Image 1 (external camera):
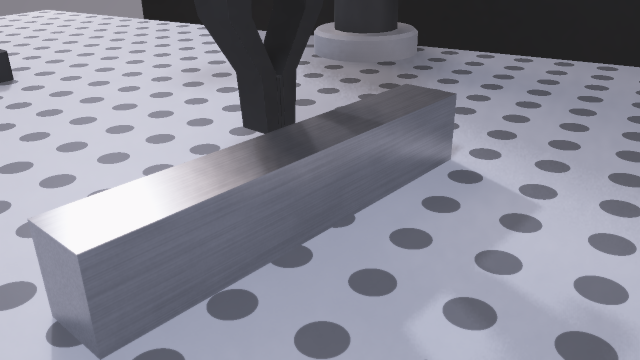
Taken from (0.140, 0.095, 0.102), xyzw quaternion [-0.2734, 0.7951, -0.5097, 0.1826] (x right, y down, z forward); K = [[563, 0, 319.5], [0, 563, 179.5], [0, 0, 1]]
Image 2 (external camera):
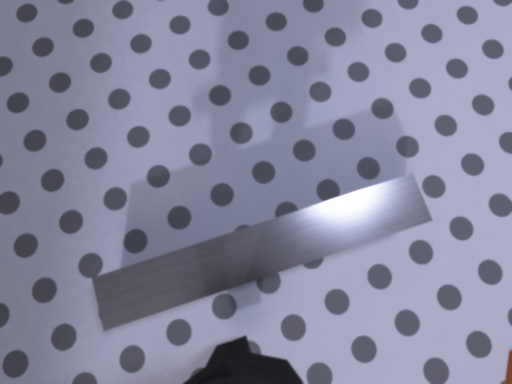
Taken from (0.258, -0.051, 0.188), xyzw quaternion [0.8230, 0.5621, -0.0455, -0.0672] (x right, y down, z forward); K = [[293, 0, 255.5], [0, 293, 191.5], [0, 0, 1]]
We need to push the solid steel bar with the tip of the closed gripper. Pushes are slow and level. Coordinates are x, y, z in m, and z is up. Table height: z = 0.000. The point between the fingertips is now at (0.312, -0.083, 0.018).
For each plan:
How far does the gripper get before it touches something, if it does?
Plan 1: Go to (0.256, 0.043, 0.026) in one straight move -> About 0.061 m
